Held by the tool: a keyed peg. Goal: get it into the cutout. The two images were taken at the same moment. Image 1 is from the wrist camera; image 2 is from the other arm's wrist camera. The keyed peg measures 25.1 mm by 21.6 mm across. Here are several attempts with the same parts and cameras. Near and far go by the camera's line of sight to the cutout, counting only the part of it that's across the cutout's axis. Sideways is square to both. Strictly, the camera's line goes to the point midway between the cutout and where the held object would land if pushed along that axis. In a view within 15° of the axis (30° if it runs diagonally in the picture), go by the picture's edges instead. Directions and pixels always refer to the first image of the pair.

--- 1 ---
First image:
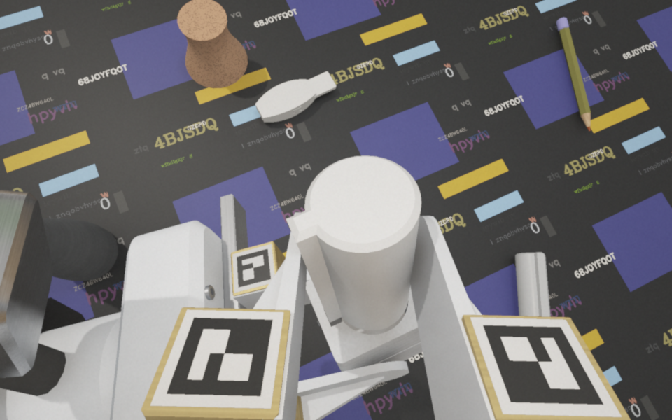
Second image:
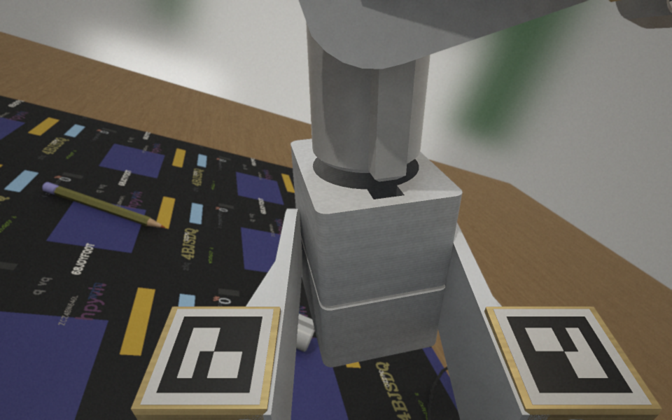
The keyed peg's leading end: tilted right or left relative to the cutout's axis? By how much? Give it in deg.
0°

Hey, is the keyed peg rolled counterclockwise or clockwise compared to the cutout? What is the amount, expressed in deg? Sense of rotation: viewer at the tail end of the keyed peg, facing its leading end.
0°

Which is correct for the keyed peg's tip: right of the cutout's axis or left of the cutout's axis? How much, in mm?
0.0 mm
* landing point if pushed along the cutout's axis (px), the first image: (371, 297)

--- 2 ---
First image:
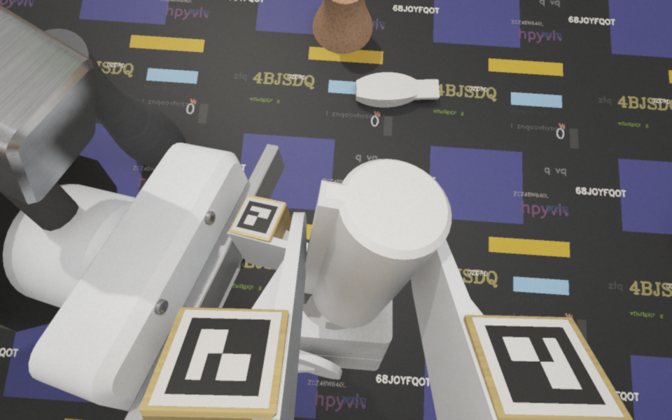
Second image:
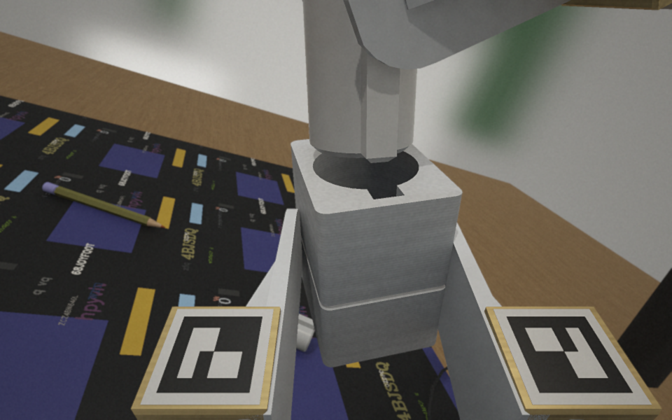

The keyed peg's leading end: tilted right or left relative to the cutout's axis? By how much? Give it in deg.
9° left

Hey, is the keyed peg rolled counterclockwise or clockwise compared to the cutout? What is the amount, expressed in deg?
2° clockwise

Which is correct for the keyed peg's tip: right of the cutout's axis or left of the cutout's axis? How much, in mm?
3.8 mm right
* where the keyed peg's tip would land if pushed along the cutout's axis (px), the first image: (348, 294)

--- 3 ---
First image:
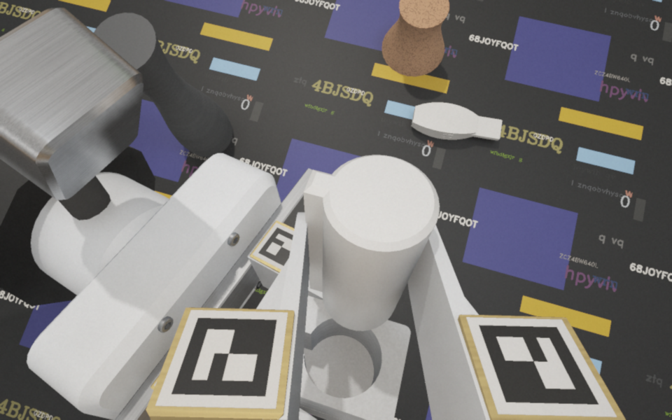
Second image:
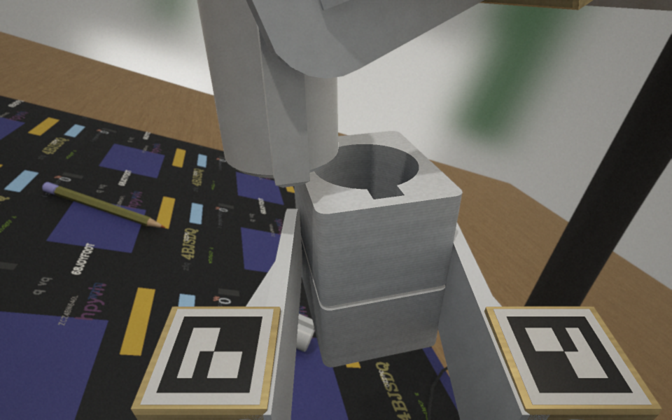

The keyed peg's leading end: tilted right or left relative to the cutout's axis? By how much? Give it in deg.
0°

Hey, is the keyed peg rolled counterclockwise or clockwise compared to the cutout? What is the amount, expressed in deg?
0°

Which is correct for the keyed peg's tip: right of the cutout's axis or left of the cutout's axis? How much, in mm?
0.8 mm right
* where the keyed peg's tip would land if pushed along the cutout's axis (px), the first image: (358, 299)

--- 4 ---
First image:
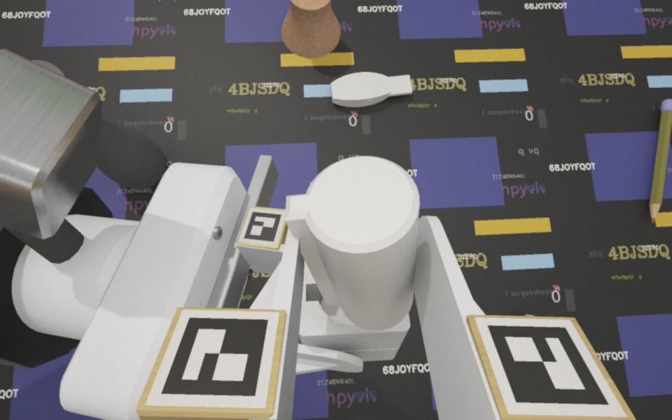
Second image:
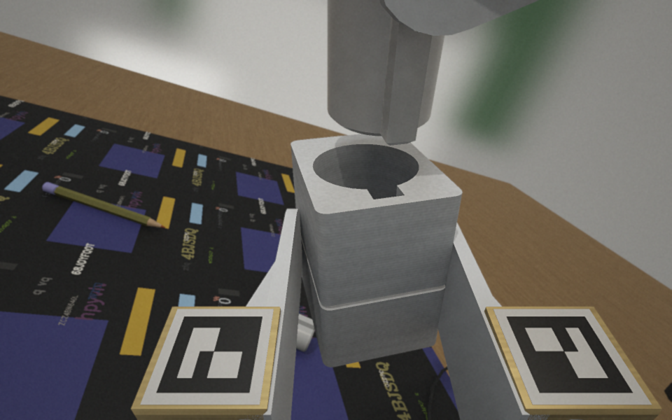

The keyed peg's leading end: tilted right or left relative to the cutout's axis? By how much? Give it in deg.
7° right

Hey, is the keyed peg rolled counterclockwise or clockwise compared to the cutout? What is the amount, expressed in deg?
2° clockwise

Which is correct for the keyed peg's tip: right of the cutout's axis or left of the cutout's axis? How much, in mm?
7.5 mm right
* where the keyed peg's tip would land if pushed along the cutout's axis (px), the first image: (373, 303)

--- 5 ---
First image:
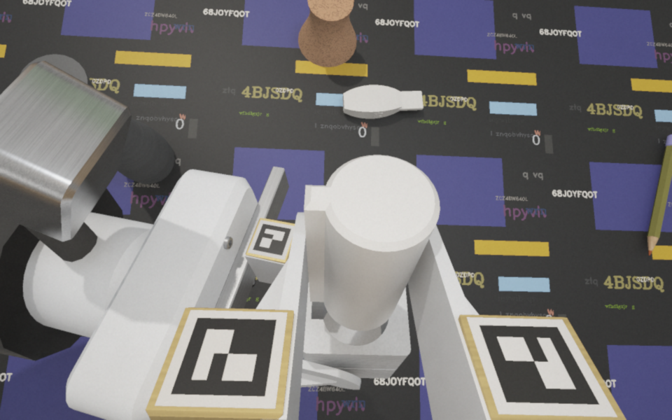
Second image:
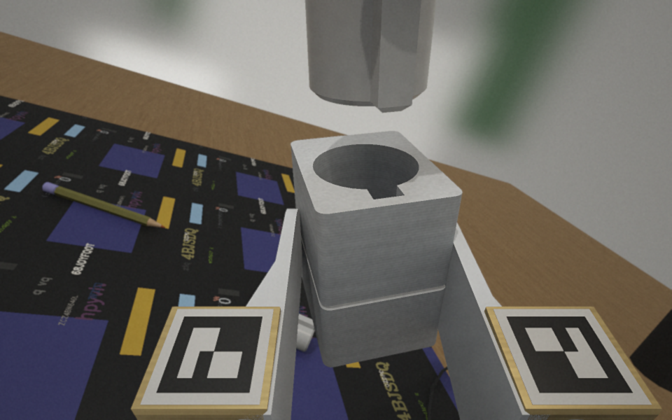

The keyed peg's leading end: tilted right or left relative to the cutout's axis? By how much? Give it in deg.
0°

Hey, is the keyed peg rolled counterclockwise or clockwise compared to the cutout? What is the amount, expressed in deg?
0°

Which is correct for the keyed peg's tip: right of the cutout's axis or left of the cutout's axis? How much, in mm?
0.0 mm
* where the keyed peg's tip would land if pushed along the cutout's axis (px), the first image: (355, 311)

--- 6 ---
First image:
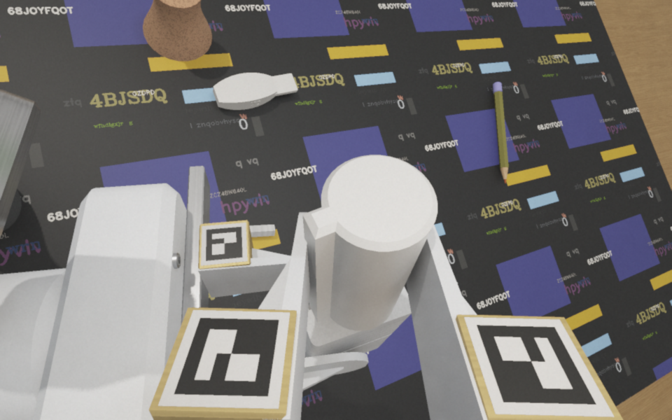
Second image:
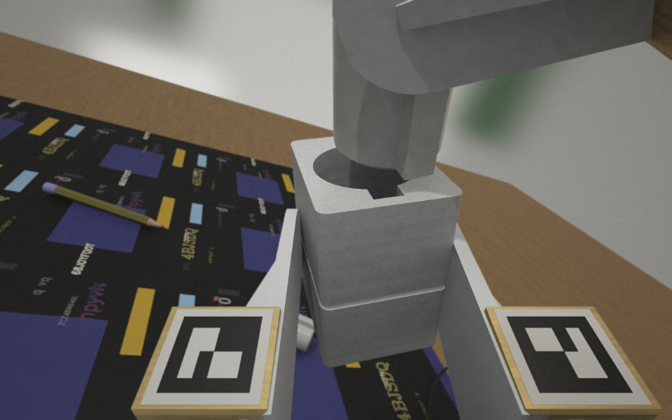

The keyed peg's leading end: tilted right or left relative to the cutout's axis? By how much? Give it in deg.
7° right

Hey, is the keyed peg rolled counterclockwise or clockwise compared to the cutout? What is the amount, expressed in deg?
4° counterclockwise

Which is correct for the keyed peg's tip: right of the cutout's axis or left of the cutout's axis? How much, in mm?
3.3 mm right
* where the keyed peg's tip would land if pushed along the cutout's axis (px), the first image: (354, 300)
